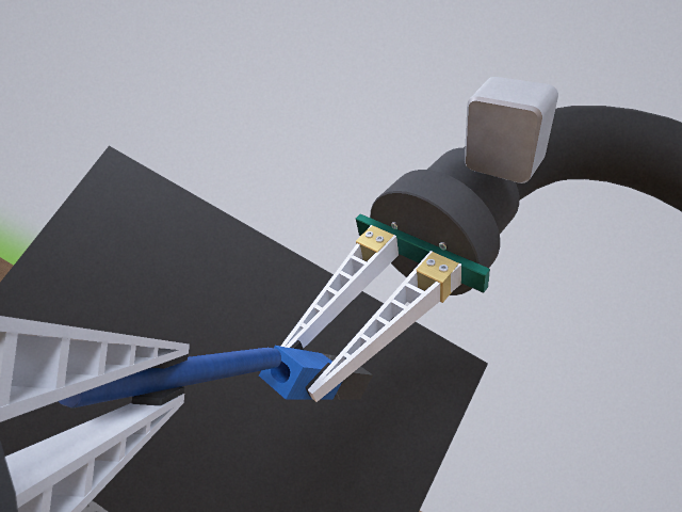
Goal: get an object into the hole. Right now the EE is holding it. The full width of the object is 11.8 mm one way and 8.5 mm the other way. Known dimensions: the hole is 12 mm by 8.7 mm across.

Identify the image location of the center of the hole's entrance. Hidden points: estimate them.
(280, 371)
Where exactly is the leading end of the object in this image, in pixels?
(271, 357)
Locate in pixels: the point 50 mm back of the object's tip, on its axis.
(178, 372)
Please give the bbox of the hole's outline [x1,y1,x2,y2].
[270, 360, 290, 383]
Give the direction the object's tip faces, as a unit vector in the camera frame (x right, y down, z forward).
[0.46, 0.11, 0.88]
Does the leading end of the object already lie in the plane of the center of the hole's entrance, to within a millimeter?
no
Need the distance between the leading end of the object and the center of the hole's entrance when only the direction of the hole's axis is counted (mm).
12.3 mm
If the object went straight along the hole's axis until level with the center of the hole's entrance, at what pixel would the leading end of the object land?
(287, 359)
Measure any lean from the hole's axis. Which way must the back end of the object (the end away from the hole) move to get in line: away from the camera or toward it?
Away from the camera
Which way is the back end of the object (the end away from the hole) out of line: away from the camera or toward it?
Toward it
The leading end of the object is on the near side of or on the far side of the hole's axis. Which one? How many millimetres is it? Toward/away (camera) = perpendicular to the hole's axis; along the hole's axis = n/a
near side, 3.4 mm
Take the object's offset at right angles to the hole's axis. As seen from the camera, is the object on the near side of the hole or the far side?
near
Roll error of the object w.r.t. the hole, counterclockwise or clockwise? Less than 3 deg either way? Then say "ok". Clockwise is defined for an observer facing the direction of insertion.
counterclockwise
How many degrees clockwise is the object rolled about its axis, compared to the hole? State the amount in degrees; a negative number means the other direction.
-23
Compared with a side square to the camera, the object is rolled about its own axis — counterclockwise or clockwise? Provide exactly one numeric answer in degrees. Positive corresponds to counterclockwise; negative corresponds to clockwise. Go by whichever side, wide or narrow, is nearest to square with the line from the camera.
-14
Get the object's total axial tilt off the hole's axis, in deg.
10 deg
